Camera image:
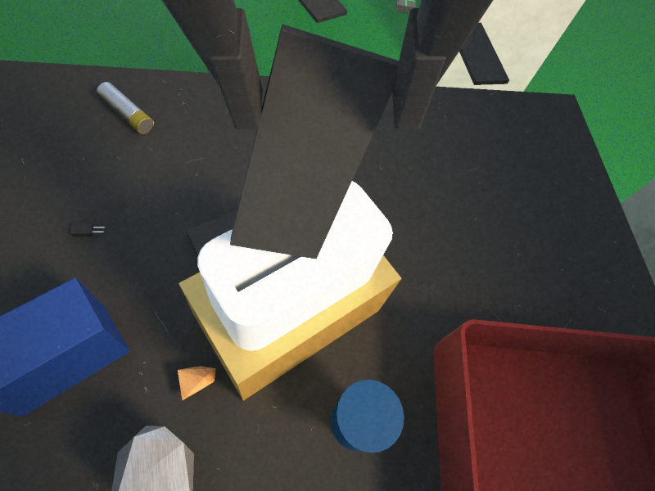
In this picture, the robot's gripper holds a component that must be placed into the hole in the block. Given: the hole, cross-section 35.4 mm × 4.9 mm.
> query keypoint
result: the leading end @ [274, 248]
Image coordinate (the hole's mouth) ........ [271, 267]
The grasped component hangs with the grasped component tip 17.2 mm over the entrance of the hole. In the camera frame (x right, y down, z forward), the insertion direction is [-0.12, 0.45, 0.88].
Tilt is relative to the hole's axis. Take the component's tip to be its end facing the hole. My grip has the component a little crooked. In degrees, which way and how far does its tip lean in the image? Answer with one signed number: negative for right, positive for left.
12°

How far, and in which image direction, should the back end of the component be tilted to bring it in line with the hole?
12° to the left

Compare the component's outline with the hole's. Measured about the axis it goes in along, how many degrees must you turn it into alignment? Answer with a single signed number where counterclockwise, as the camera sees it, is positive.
+34 degrees

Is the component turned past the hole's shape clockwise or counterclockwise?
clockwise

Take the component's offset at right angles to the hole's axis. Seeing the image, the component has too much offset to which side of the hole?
The right

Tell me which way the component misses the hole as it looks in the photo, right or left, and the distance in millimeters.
Right, 1.0 millimeters

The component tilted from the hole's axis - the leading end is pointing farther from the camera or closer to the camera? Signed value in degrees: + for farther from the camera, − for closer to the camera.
-17

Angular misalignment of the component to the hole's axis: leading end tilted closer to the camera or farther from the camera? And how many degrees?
closer, 17 degrees
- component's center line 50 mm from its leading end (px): [310, 145]
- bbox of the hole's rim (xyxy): [232, 244, 308, 292]
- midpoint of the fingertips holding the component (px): [327, 108]
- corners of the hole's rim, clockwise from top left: [232, 283], [302, 244], [308, 252], [238, 292]
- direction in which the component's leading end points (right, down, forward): [-0.31, 0.68, 0.67]
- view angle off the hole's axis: 24 degrees
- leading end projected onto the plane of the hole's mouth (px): [273, 266]
